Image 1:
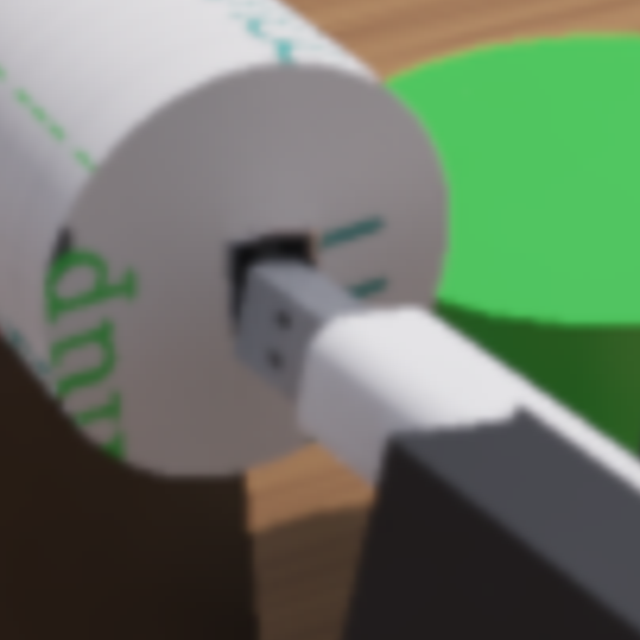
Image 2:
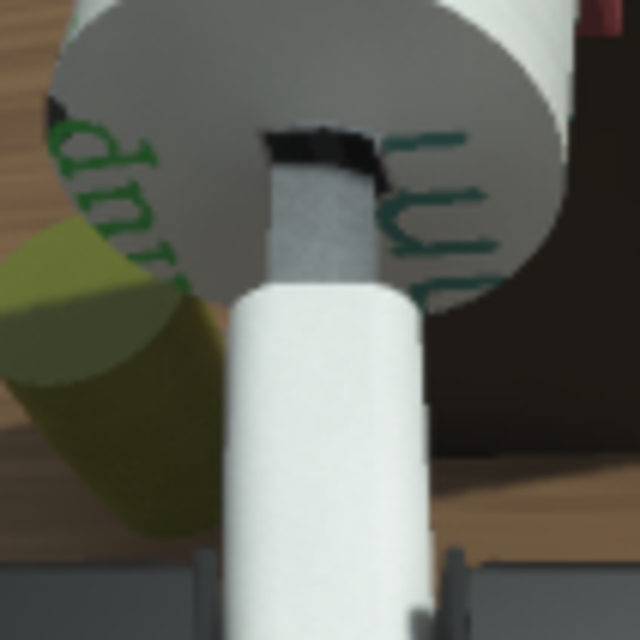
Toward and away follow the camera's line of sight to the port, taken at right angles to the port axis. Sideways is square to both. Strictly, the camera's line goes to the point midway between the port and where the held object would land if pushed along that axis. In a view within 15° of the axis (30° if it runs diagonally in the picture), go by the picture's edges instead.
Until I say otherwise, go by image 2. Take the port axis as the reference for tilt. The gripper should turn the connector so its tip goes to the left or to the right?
So the tip goes to the right.
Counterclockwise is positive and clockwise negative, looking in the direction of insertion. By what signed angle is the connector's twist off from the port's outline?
-16°
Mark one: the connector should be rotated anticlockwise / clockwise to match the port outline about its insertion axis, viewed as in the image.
anticlockwise
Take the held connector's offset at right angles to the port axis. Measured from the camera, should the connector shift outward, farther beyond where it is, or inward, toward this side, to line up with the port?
Inward
